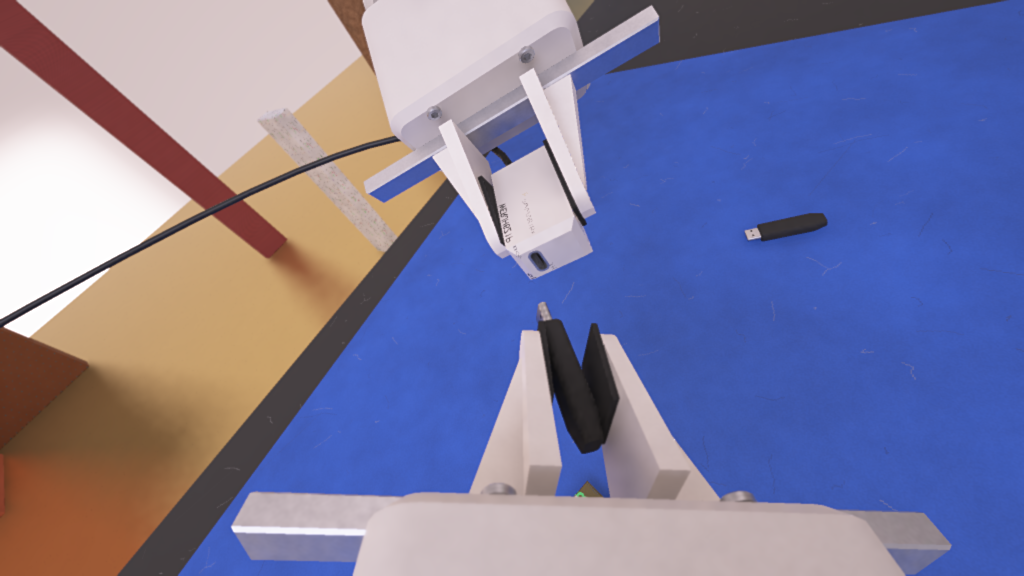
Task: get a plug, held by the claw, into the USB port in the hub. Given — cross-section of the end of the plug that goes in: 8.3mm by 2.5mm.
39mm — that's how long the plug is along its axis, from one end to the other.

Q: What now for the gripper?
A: Swing the plug's rear end 6° left, pivoting on its tip. Twist it 31° counterclockwise, as seen from its rear end. Shift the plug 3.1 mm right and 3.8 mm to the near side. Then slide it straight in.
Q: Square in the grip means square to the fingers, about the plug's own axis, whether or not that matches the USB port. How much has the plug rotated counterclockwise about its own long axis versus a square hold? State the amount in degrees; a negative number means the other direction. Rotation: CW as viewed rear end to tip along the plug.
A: +1
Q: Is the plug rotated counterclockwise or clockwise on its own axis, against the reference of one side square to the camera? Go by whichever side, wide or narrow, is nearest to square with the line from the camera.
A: Clockwise
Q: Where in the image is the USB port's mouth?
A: (539, 261)
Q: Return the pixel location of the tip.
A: (540, 310)
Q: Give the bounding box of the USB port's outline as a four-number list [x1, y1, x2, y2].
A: [530, 252, 547, 269]
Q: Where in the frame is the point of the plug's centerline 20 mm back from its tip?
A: (564, 372)
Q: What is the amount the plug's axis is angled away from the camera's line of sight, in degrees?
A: 55°
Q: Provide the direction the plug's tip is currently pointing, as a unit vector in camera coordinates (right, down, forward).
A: [-0.24, -0.73, 0.64]
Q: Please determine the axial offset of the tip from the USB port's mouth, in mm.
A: 14.9 mm
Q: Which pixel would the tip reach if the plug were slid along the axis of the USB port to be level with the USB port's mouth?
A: (531, 271)
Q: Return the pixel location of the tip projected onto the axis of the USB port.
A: (549, 300)
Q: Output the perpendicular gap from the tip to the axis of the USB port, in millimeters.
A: 4.9 mm
